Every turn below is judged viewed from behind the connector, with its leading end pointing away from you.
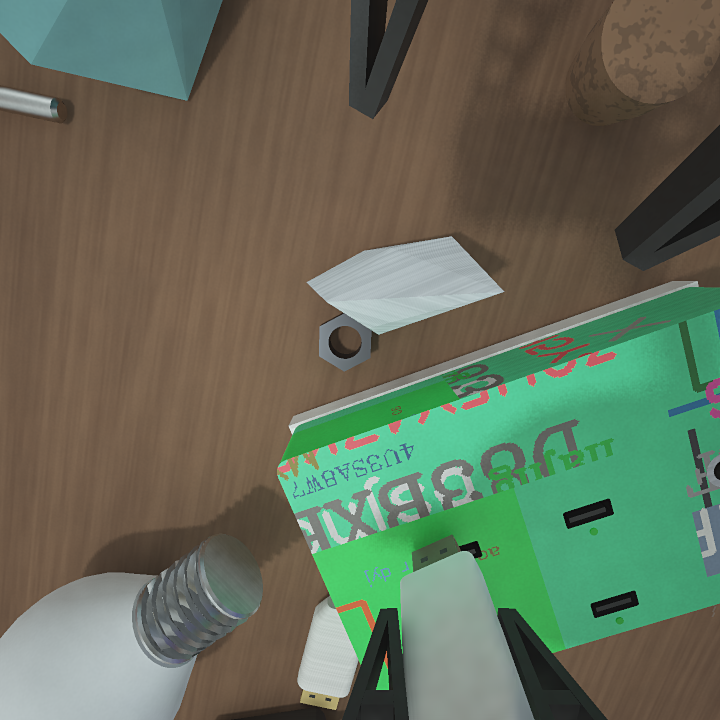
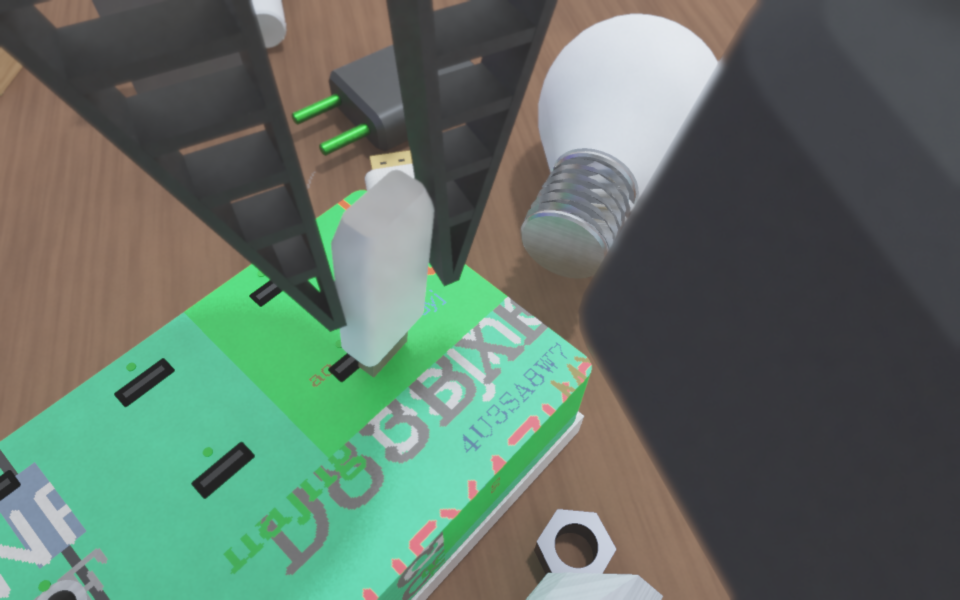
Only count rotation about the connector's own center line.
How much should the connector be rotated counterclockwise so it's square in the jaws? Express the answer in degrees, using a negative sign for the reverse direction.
-28
